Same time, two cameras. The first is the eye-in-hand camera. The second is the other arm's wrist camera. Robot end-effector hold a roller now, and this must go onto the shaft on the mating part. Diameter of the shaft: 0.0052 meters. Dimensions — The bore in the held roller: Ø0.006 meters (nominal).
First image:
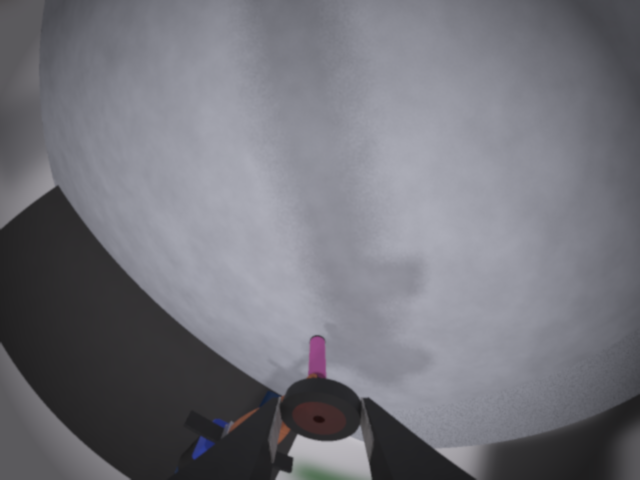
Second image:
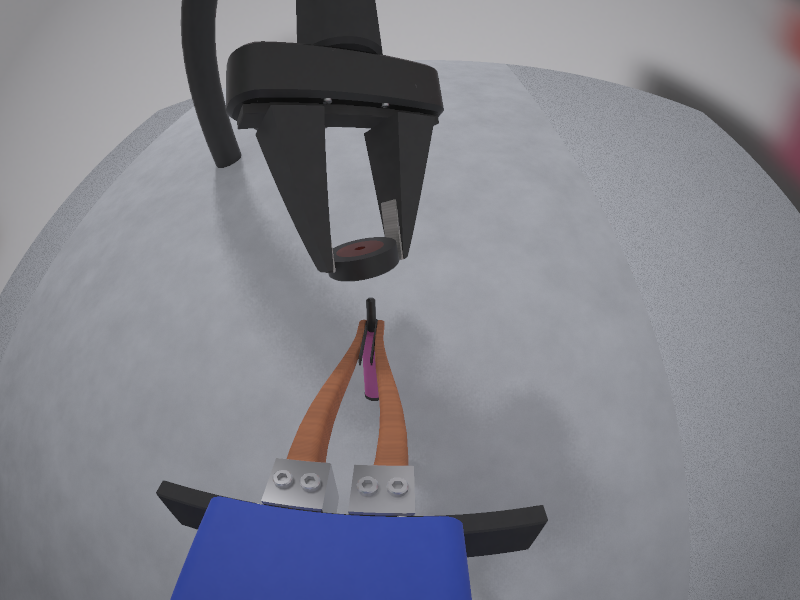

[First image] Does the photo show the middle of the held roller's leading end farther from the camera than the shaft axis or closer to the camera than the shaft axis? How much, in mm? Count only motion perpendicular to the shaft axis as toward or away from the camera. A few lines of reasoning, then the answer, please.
The first image: leading end at (322, 404), shaft at (317, 400)
The second image: leading end at (363, 267), shaft at (370, 298)
Let g be the gap along the axis, d the offset away from the first image's camera, and s the offset to the right in the first image
s ≈ 3.1 mm
In the first image it looks 2.3 mm out along the axis: 0.74 g + 0.67 d - 0.01 s = 2.3
In the second image it looks 17.4 mm out along the axis: 0.93 g - 0.31 d + 0.17 s = 17.4
Solving: g = 14.1 mm, d = -12.1 mm
So: 12.1 mm closer
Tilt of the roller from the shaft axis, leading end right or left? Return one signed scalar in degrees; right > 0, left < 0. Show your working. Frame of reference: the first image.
Leading end at (322, 404)
10 mm back along its center line: (319, 417)
If it were straight, that would be at (322, 418)
The difference has a component of 3.6 px left
At about 2.05 px/mm, that's 3.6 / 2.05 = 1.8 mm
Its tail end leans asin(1.8 / 10) = 10° that way, so its leading end points right
So: 10
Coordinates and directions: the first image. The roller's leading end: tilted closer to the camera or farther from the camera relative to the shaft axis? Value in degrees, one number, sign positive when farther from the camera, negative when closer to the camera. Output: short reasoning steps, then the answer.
Leading end at (322, 404)
10 mm back along its center line: (319, 417)
If it were straight, that would be at (322, 418)
The difference has a component of 0.2 px closer to the camera
At about 1.17 px/mm, that's 0.2 / 1.17 = 0.2 mm
Its tail end leans asin(0.2 / 10) = 1° that way, so its leading end points farther from the camera
So: 1
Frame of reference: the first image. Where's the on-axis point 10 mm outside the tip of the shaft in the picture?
(316, 412)
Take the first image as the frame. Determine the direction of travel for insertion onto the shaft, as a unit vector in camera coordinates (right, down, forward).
[0.00, -0.20, 0.98]
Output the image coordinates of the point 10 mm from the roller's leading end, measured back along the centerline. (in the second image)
(360, 250)
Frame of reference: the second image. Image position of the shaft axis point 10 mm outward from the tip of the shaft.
(370, 280)
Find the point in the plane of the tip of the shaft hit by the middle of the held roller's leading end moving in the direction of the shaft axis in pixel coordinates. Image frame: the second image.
(364, 290)
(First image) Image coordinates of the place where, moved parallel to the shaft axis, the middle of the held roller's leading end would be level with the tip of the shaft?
(322, 386)
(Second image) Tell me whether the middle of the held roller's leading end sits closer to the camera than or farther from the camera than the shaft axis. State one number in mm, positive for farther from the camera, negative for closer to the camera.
12.0
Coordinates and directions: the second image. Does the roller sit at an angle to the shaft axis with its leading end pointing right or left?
right
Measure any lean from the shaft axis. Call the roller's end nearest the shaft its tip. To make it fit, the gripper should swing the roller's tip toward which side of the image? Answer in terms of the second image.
Left
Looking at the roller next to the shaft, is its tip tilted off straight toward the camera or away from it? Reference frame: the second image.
Its tip is tilted off away from the camera.
